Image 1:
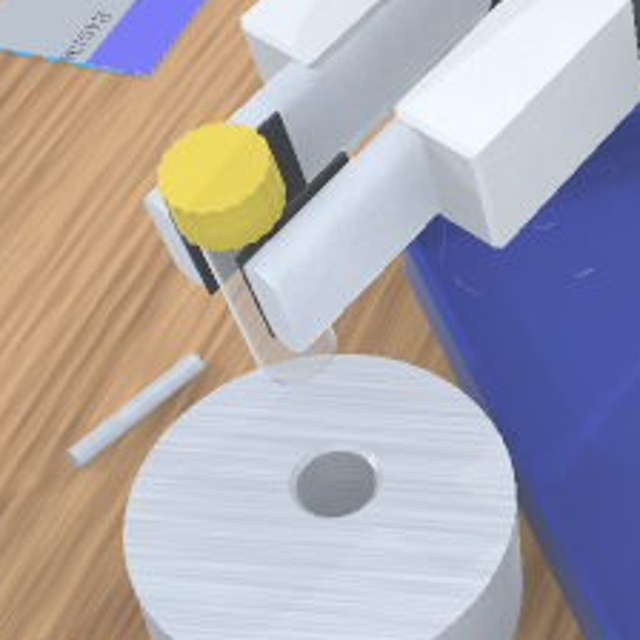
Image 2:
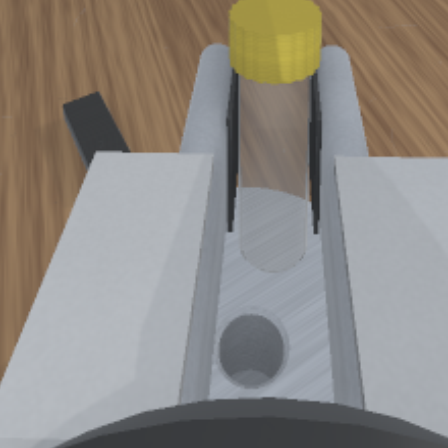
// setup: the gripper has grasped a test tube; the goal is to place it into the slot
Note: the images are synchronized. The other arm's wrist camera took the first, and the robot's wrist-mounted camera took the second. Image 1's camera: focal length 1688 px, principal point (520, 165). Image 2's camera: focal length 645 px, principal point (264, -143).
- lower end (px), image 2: (273, 246)
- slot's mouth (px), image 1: (335, 479)
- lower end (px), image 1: (297, 352)
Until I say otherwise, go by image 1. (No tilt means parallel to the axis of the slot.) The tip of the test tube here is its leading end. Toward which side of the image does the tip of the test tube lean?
Right
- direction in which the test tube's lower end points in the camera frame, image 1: [0.14, 0.61, 0.78]
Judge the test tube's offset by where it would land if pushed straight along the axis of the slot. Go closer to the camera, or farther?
Closer.
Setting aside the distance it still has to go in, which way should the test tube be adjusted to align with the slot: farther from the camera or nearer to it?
Nearer
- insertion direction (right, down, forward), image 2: [-0.03, 0.92, 0.39]
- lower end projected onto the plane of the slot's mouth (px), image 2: (268, 346)
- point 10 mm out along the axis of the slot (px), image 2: (252, 315)
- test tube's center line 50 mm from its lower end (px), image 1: (214, 168)
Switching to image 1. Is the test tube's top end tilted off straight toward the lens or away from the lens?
Toward the lens, 7.2 degrees.
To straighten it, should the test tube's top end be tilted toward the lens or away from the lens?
Away from the lens, 7.2 degrees.
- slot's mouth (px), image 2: (251, 345)
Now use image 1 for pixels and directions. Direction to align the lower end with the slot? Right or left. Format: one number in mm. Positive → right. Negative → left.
+2.0
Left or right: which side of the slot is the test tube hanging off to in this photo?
left
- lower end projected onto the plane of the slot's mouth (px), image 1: (321, 468)
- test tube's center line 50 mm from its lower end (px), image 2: (275, 14)
